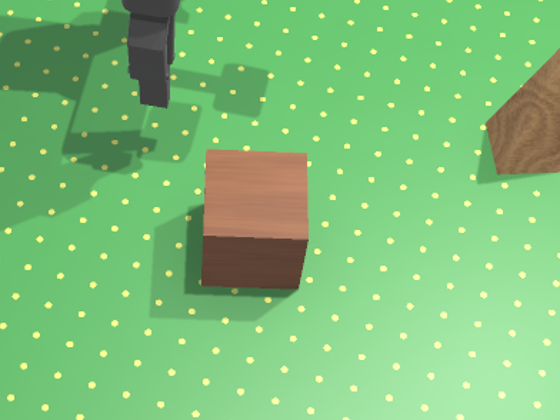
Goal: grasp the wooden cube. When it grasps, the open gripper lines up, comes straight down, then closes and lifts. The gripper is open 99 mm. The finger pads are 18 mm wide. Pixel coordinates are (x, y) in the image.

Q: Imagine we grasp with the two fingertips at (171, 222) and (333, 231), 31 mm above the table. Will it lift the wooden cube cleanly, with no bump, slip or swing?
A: Yes
